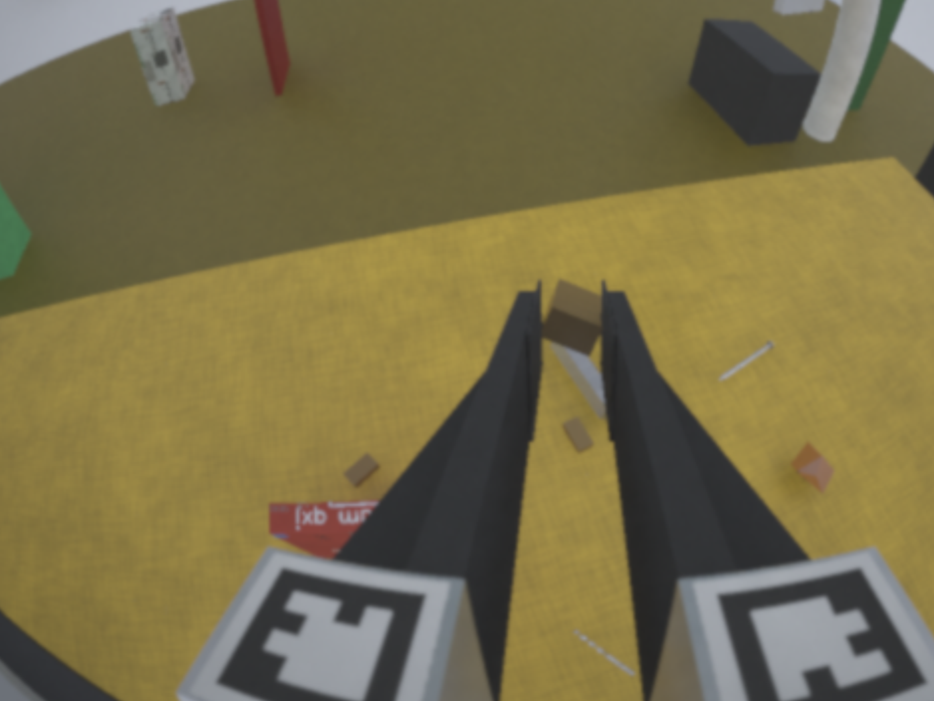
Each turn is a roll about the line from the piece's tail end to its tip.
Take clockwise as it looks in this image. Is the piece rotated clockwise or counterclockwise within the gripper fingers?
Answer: clockwise

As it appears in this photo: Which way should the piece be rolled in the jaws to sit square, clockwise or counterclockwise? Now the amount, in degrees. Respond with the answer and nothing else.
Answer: 23° counterclockwise

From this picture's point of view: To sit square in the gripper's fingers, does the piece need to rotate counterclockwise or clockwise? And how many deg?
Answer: 23° counterclockwise

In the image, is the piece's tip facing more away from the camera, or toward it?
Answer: away
